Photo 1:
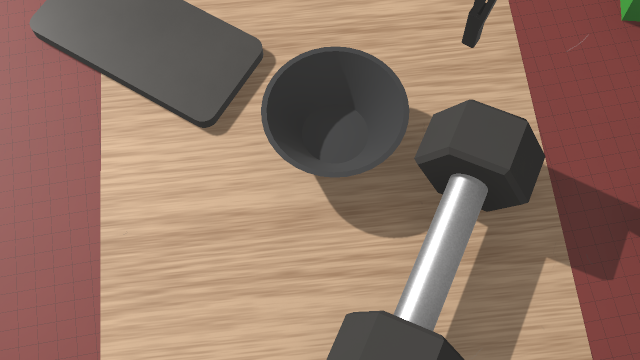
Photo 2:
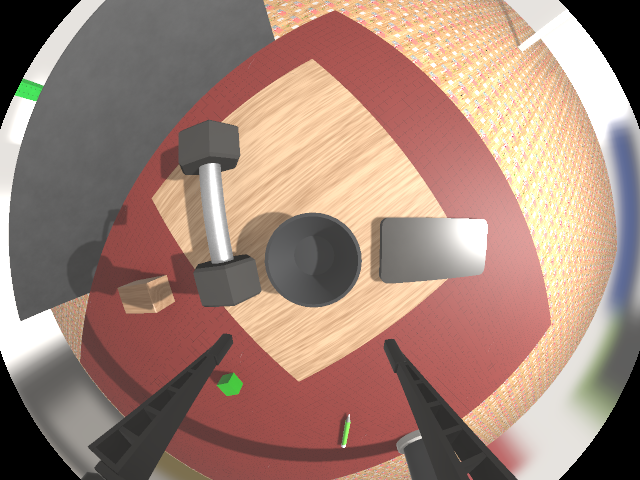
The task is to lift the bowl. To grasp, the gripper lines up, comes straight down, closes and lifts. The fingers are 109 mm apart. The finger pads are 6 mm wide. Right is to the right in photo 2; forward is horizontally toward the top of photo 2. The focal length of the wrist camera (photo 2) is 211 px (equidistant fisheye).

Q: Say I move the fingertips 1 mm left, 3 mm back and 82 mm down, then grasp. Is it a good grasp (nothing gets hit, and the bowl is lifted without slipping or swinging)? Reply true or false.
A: false

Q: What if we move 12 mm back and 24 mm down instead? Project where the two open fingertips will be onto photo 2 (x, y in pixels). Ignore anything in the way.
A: (245, 336) and (374, 340)

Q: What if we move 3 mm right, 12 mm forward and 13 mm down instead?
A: (240, 317) and (385, 320)

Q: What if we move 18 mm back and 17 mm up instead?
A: (228, 370) and (385, 377)

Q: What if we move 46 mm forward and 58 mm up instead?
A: (170, 317) and (433, 327)

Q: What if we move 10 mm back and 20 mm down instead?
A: (243, 336) and (376, 340)

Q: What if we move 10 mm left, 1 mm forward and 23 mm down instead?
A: (232, 323) and (365, 328)

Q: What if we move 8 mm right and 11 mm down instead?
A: (247, 333) and (390, 335)

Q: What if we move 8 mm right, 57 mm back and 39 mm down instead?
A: (264, 365) and (374, 367)
